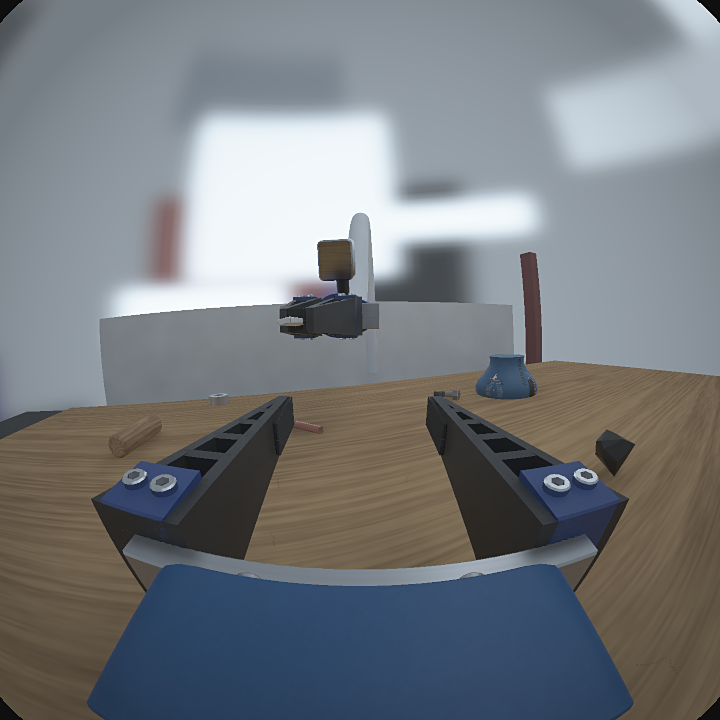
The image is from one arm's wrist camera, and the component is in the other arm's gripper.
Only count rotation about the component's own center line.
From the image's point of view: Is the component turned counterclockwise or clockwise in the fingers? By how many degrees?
counterclockwise, 11°

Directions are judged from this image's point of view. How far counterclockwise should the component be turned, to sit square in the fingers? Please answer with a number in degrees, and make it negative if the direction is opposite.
-11

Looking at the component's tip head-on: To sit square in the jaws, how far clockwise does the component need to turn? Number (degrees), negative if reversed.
11
